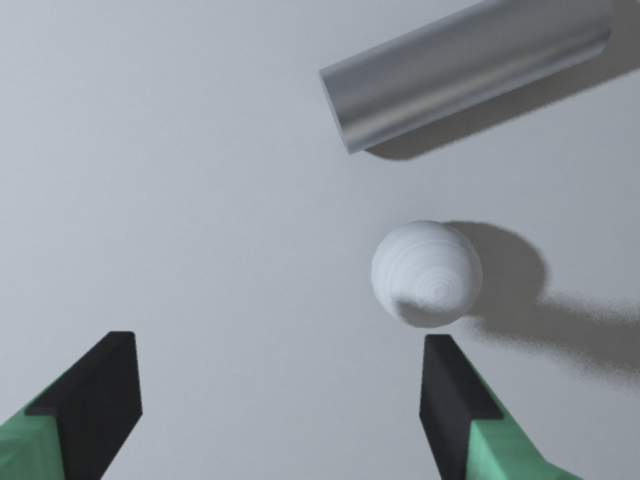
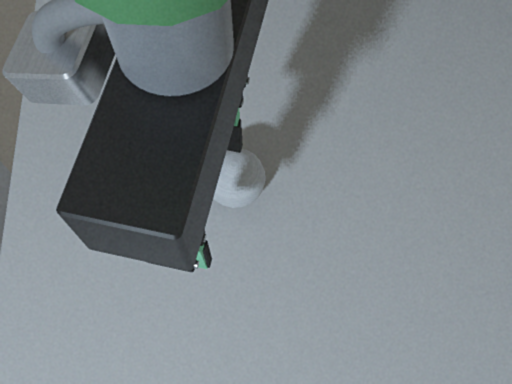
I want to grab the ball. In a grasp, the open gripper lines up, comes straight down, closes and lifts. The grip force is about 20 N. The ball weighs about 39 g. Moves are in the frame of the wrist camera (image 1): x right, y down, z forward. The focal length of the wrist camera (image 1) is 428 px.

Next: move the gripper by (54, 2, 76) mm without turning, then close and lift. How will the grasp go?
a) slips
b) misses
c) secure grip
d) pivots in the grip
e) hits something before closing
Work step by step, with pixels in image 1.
Open fingertips: (333, 325) and (502, 327)
Their height above the table: 40 mm
Way in: clear.
The fingers overlap it by 8 mm from their tips.
They meet a corner or a slope.
That's too steep for friction to hold.
Answer: a
